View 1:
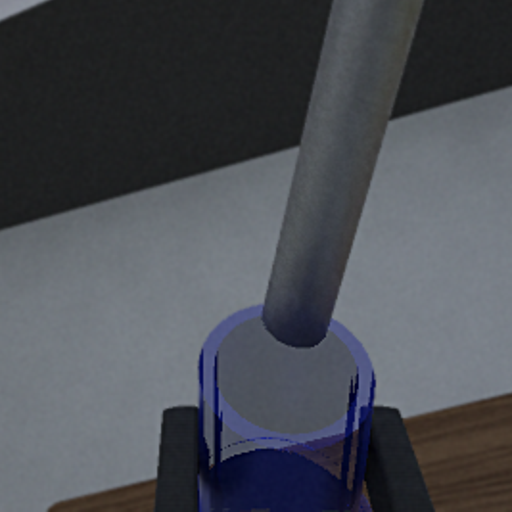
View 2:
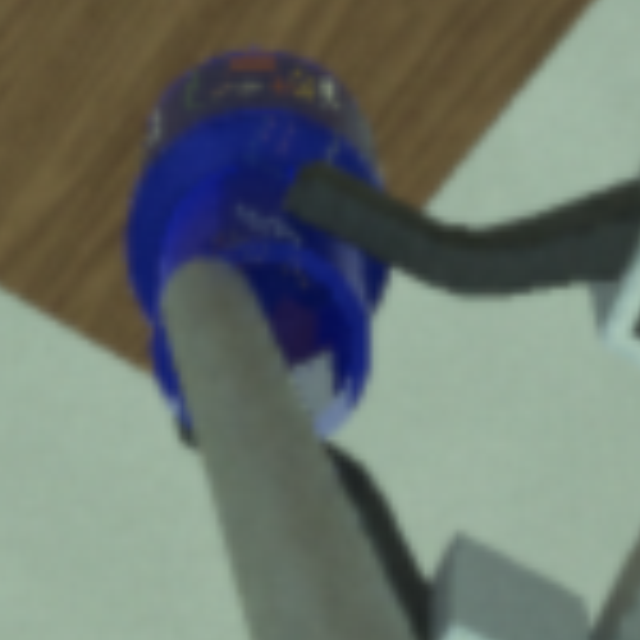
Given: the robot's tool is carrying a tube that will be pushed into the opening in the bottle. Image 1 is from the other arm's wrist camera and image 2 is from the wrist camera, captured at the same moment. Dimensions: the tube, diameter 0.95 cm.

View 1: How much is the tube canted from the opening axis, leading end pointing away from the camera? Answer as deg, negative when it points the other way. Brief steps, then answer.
If it were straight, the tube would be seen about 46° from end-on
It's seen about 45° from end-on
Its tail end leans 46 - 45 = 1° closer to the camera, so its leading end points farther from the camera
=> 1

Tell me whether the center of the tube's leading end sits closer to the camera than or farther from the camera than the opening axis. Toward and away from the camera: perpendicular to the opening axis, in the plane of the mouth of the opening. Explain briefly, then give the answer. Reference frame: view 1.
View 1: leading end at (294, 320), opening at (285, 367)
View 2: leading end at (206, 303), opening at (261, 349)
Let g be the gap along the axis, d the offset away from view 1's camera, and s the offset to the right in view 1
s ≈ 0.8 mm
In view 1 it looks 6.2 mm out along the axis: 0.67 g + 0.74 d = 6.2
In view 2 it looks -4.7 mm out along the axis: 0.34 g - 0.56 d - 0.75 s = -4.7
Solving: g = 0.7 mm, d = 7.7 mm
=> farther

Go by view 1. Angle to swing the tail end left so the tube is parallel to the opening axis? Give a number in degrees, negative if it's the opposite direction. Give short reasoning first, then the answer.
Leading end at (294, 320)
30 mm back along its center line: (340, 143)
If it were straight, that would be at (306, 135)
The difference has a component of 34.4 px right
At about 8.15 px/mm, that's 34.4 / 8.15 = 4.2 mm
Its tail end leans asin(4.2 / 30) = 8° that way, so its leading end points left
=> 8

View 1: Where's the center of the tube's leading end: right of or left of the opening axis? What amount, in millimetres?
0.8 mm right

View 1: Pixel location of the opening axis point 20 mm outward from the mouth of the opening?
(292, 244)

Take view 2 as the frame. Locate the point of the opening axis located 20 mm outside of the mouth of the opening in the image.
(263, 424)

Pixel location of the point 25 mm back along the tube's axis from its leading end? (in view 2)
(229, 367)

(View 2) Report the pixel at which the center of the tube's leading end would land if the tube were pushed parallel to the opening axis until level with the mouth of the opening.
(206, 301)

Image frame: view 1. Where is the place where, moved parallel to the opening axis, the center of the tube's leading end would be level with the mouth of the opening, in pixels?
(294, 324)

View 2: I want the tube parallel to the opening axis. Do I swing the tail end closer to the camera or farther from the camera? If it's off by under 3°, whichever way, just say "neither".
farther

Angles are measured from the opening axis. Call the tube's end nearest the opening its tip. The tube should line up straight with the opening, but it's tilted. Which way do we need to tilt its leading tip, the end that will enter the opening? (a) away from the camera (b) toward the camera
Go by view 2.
b
